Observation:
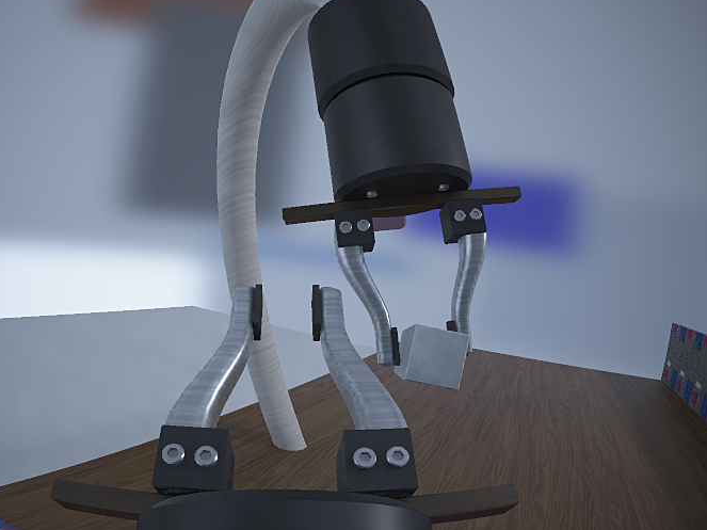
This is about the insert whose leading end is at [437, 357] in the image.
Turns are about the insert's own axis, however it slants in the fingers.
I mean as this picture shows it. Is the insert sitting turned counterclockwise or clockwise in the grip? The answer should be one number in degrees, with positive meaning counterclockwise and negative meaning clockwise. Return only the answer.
-18

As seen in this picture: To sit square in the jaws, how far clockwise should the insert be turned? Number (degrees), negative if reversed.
-18
